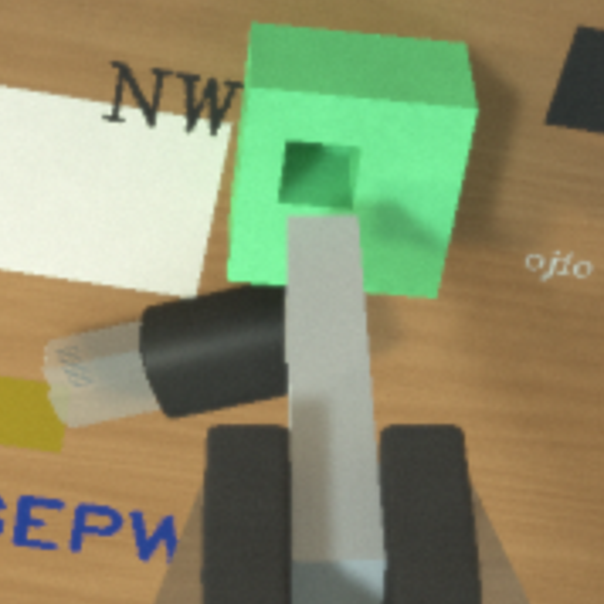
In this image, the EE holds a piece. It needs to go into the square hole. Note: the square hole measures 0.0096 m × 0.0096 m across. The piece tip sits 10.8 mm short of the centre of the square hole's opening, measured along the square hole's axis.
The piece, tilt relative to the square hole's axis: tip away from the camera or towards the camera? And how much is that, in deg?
0 degrees

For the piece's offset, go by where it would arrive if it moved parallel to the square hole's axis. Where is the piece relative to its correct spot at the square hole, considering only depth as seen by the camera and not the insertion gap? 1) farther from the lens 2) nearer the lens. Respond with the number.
1

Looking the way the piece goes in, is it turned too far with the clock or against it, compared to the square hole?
Against it

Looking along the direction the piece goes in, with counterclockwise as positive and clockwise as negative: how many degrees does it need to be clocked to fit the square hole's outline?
-6°

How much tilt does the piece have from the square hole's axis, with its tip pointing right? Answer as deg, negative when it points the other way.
0

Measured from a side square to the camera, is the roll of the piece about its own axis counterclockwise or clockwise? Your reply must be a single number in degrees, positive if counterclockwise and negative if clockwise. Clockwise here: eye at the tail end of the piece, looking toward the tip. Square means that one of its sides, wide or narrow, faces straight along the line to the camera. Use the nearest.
-3
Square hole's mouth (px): [319, 175]
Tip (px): [321, 244]
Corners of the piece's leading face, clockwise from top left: [286, 215], [357, 214], [356, 271], [285, 272]
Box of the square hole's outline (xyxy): [277, 139, 362, 209]
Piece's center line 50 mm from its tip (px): [335, 550]
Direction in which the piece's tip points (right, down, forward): [-0.01, -0.62, 0.79]
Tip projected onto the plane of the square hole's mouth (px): [319, 193]
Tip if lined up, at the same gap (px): [321, 226]
